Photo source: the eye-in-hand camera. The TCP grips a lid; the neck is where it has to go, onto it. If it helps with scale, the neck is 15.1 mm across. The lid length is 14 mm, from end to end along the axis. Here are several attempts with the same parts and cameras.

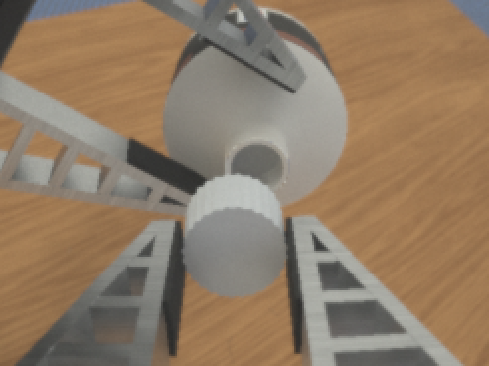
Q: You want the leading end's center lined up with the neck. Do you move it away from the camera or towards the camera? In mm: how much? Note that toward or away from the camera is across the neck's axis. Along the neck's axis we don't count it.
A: 0 mm

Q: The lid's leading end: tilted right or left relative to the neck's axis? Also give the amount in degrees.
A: Left, 1°

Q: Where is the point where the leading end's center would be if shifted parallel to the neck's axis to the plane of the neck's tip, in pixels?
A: (235, 168)

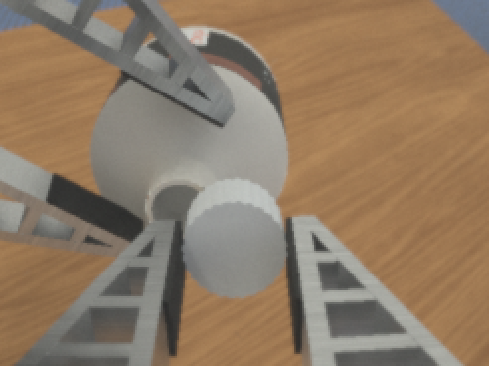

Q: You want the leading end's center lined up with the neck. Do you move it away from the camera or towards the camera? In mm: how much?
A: Away, 3 mm

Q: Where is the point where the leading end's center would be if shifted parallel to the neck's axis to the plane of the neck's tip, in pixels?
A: (234, 205)

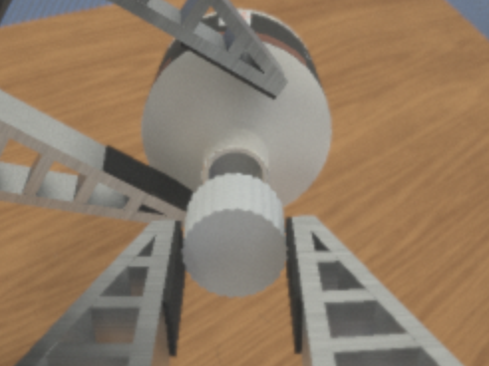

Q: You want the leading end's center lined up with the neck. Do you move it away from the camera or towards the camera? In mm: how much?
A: 0 mm

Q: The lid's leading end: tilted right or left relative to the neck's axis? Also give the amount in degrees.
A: 0°

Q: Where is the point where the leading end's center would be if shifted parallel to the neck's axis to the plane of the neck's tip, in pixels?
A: (235, 177)

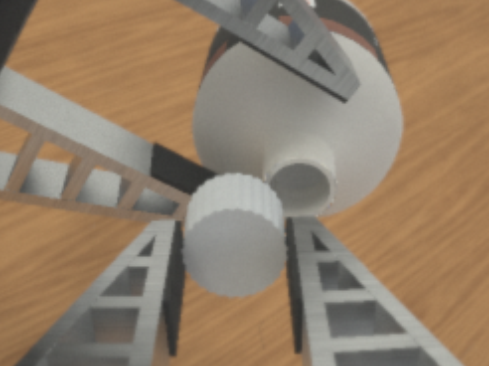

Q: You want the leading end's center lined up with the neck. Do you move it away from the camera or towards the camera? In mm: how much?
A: Towards, 5 mm

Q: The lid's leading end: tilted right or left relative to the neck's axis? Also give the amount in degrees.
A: Left, 3°

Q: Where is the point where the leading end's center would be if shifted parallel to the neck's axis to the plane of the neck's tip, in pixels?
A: (235, 207)

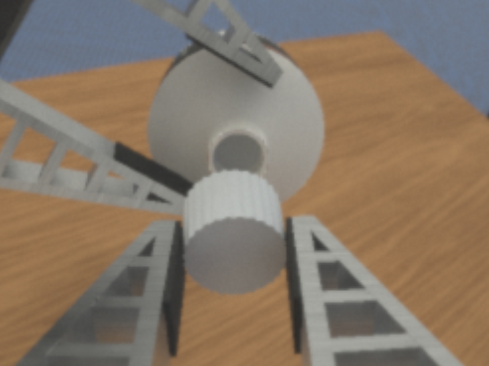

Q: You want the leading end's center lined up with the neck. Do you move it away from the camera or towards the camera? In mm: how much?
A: Towards, 1 mm

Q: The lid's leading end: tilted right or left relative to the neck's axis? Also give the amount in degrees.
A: Left, 1°

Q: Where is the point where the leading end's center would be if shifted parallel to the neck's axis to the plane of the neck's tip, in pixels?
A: (229, 164)

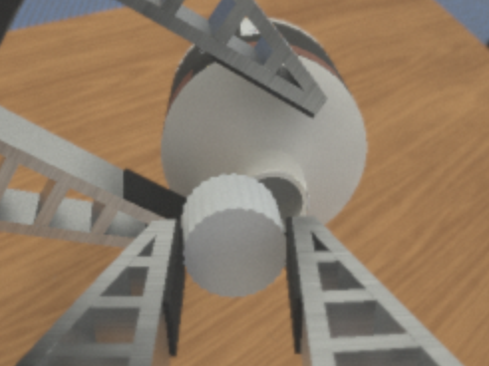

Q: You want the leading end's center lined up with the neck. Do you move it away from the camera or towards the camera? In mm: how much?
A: Towards, 1 mm

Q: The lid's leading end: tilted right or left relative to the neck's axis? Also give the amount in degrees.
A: Left, 3°

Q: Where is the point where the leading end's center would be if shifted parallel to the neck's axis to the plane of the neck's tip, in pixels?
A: (230, 210)

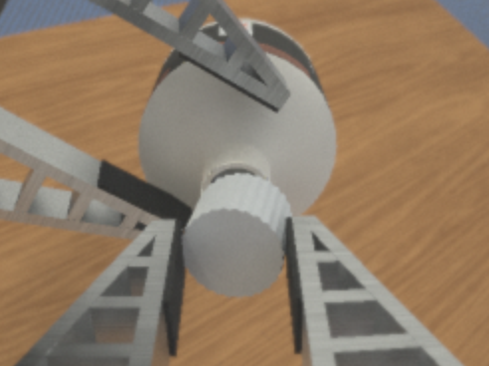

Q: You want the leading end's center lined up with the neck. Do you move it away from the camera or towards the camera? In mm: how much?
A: 0 mm

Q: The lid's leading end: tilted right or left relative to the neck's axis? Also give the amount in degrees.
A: Right, 10°

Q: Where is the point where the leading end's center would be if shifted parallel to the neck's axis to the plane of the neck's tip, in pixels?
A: (244, 195)

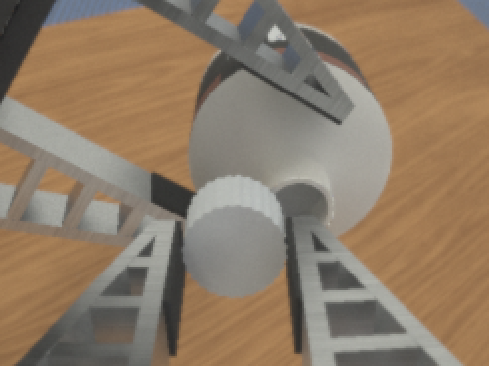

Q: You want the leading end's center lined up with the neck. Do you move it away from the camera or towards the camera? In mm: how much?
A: Away, 1 mm

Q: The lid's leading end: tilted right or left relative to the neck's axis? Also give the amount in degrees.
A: 0°

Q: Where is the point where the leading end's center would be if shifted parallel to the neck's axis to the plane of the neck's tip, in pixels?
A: (235, 210)
